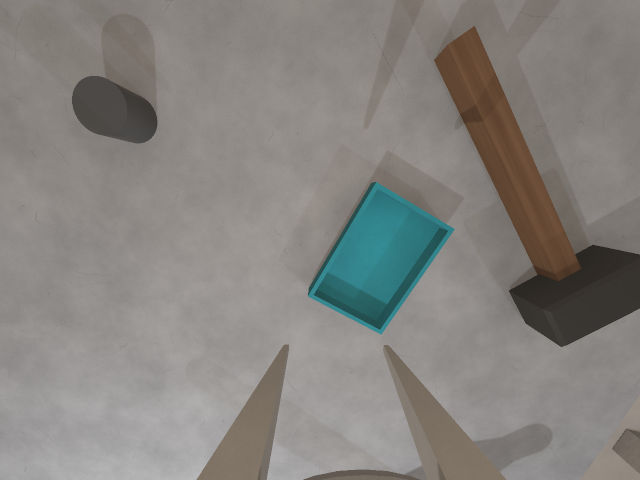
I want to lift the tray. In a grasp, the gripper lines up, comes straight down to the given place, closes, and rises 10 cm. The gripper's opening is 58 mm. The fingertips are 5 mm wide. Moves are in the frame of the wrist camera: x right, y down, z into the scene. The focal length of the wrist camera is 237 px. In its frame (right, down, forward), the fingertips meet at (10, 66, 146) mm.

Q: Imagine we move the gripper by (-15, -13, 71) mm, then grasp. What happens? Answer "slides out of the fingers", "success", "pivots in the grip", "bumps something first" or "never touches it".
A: never touches it
